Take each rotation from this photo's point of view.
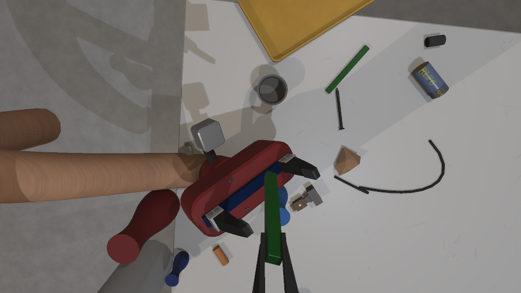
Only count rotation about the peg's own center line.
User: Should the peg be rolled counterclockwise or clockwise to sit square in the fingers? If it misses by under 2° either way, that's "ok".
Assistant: counterclockwise

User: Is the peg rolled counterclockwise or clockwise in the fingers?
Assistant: clockwise

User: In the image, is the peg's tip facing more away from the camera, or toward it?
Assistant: away
